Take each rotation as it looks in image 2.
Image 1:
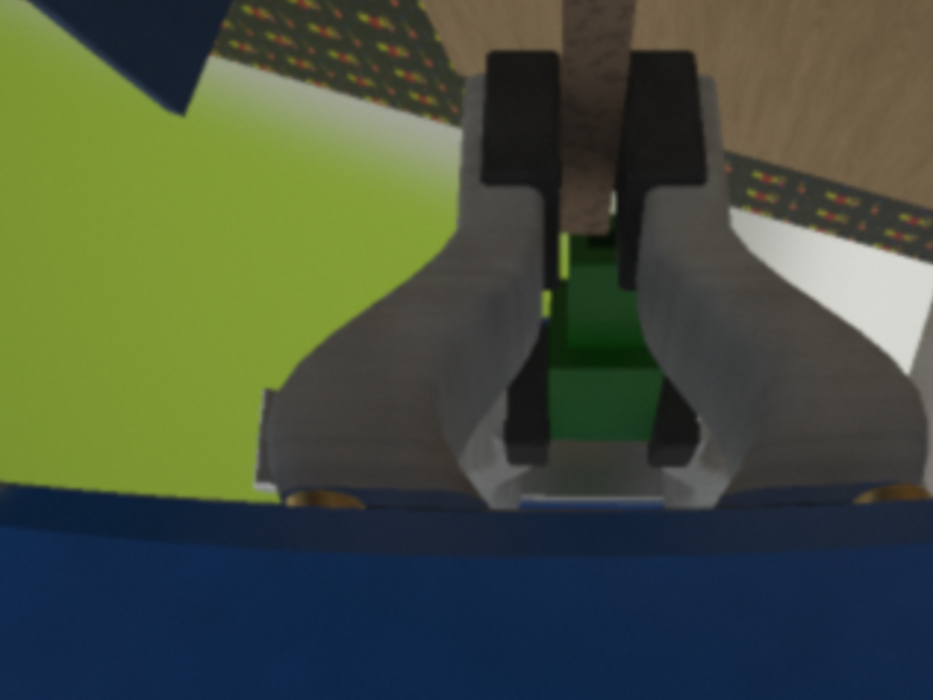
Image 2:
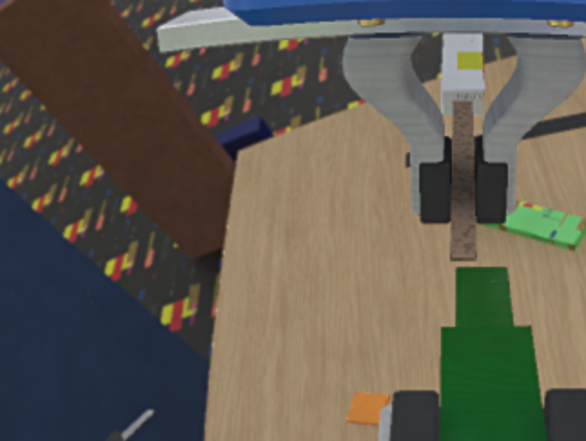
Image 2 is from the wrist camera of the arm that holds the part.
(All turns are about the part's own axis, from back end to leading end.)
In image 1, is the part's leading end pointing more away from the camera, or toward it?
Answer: Toward
